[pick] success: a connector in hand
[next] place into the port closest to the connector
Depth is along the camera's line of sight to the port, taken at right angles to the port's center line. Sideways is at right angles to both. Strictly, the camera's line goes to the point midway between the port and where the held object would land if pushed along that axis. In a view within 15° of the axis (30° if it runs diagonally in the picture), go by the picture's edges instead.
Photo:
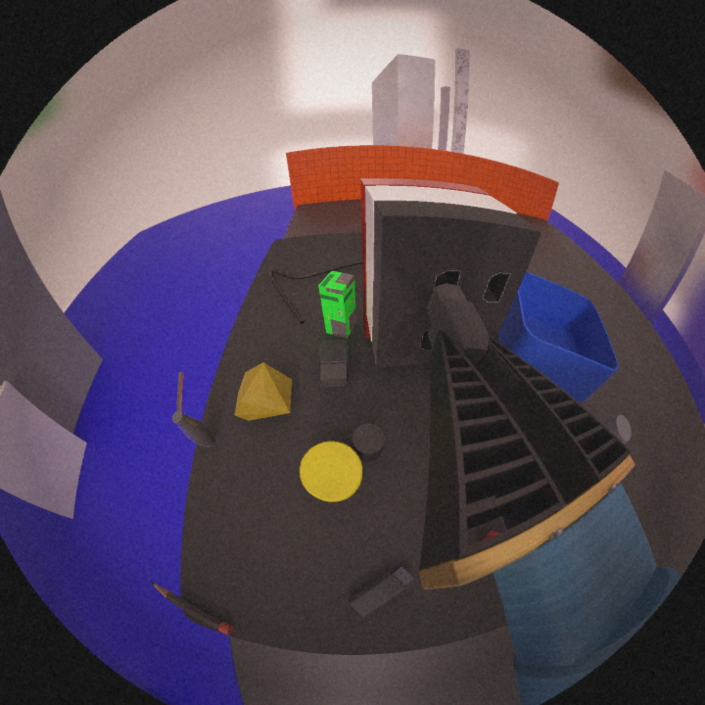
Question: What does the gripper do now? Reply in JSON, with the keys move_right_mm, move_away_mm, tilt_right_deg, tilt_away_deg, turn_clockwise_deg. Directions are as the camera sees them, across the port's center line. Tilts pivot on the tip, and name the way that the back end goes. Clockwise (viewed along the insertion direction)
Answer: {"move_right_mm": 5.6, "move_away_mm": 0.1, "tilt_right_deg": 2, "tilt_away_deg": 1, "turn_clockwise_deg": -9}

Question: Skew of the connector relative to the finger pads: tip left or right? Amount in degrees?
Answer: 3.6 degrees right
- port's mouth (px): (445, 287)
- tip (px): (441, 299)
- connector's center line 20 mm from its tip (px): (451, 323)
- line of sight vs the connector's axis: 43.4 degrees
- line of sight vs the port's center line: 42.7 degrees
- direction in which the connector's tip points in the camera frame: [-0.03, -0.78, 0.62]
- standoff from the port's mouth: 7 mm
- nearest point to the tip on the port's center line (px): (449, 295)
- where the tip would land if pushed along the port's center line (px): (437, 292)
